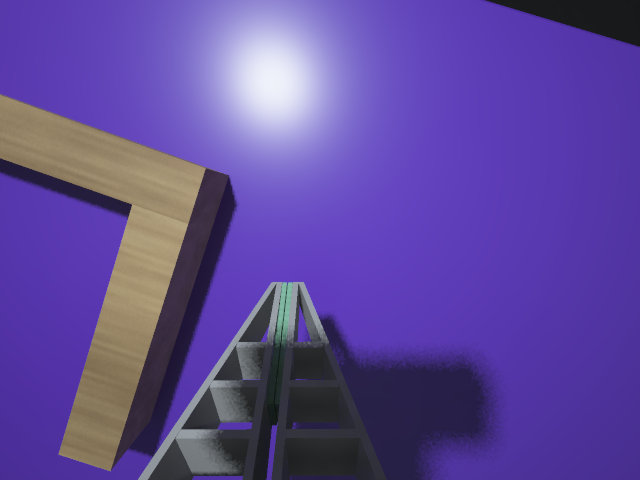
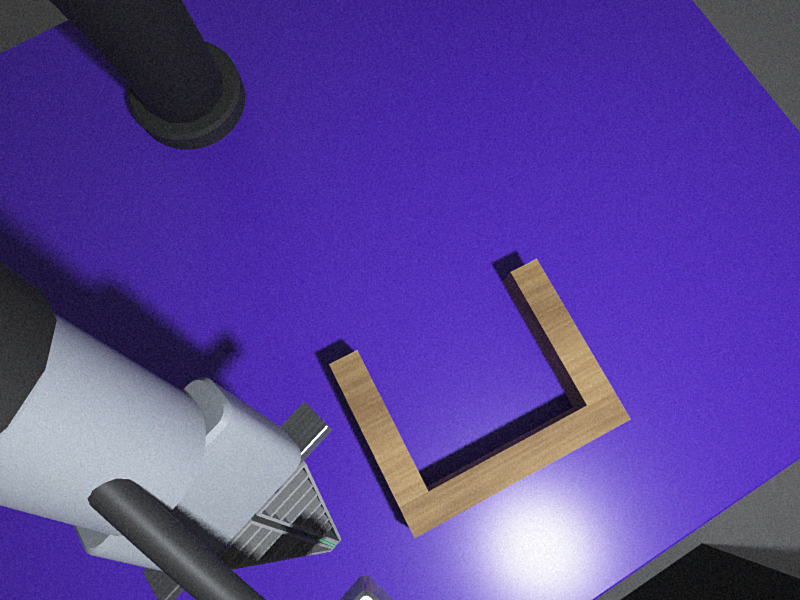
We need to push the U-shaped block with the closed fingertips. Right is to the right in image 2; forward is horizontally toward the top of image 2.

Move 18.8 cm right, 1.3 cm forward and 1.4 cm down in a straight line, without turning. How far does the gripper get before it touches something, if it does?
All the way
